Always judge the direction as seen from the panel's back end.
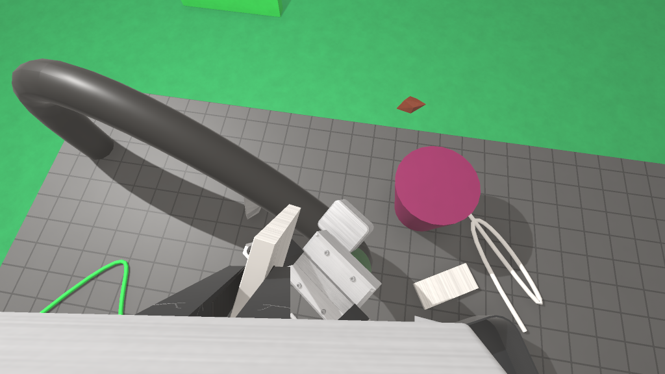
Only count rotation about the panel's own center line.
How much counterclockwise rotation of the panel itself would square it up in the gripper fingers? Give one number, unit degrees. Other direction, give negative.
16.7
